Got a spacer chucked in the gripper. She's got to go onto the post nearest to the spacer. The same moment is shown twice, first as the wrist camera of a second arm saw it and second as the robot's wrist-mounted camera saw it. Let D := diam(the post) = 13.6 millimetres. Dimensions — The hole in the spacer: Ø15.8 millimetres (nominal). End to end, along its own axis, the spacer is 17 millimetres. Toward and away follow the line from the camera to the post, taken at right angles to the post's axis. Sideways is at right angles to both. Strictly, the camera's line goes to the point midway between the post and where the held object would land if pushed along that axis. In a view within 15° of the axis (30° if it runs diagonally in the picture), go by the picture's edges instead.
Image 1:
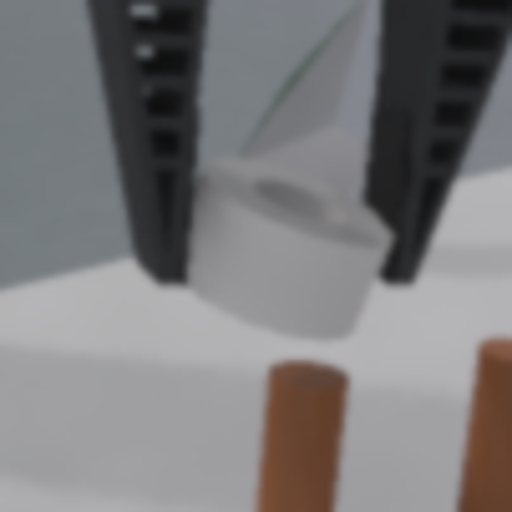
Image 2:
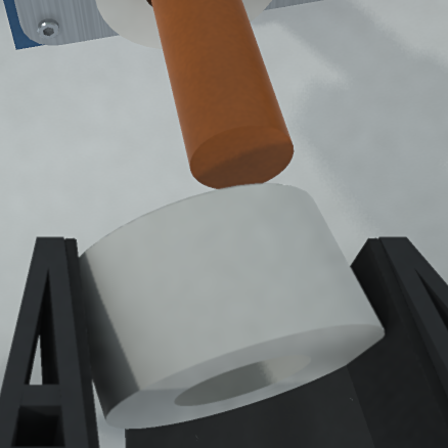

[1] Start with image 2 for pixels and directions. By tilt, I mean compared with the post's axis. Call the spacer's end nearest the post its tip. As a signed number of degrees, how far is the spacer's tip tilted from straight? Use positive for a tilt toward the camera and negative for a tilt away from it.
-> +13°
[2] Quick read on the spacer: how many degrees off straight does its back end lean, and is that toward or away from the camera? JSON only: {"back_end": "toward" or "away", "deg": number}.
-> {"back_end": "away", "deg": 13}
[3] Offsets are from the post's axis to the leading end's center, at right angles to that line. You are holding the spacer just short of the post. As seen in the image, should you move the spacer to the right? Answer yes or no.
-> Yes
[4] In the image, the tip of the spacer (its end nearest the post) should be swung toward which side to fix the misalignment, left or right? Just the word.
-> right
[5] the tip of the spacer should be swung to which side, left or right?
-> right
